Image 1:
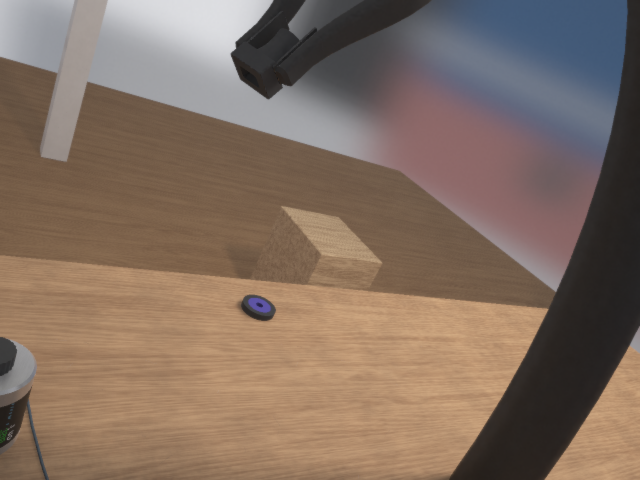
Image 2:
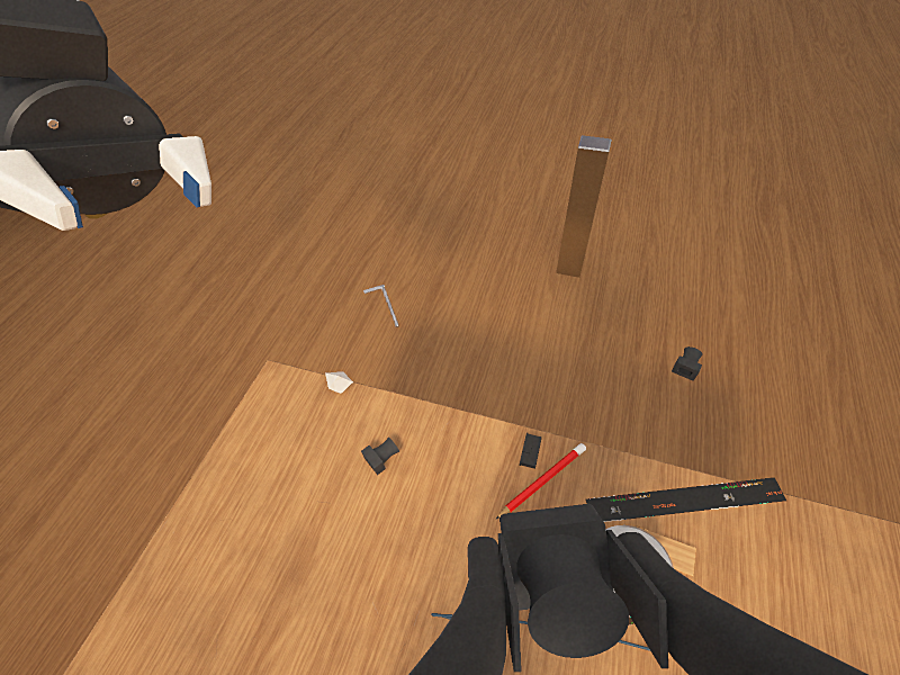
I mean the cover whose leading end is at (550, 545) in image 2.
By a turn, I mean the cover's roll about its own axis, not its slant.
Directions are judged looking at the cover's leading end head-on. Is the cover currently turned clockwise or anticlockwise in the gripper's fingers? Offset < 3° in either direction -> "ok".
Clockwise
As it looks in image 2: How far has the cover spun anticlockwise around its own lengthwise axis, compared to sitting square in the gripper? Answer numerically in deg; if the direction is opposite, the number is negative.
5
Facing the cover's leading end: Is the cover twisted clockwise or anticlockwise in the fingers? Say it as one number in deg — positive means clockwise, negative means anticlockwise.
5
